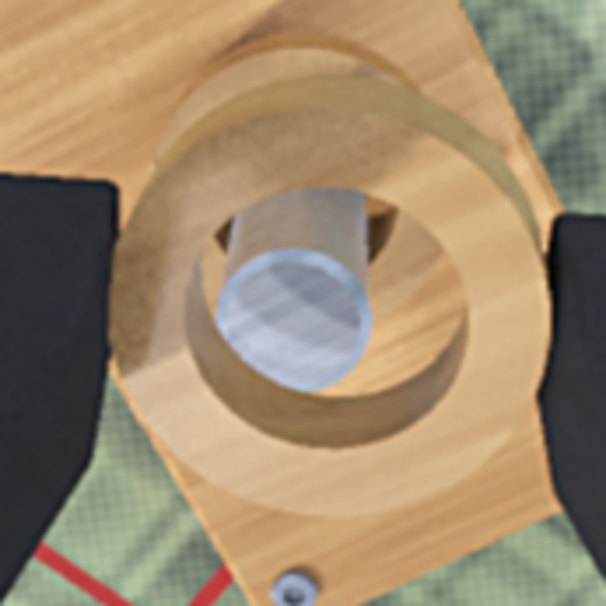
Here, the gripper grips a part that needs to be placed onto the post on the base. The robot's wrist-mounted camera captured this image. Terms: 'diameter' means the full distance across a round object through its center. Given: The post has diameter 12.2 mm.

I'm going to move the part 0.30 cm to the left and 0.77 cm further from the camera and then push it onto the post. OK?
No. Swing the part's tail end 4° to the right and 4° nearer to the camera, pivoting on its leading end. Then make that move, and push it straight on.
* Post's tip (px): [292, 326]
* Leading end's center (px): [335, 275]
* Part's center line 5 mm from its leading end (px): [329, 303]
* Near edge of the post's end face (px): [295, 262]
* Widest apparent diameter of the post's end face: 135 px
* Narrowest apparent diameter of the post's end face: 126 px
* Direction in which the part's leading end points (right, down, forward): [0.08, -0.37, 0.93]
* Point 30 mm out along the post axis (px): [280, 498]
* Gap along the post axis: 0.98 cm
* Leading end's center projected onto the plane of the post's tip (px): [335, 234]
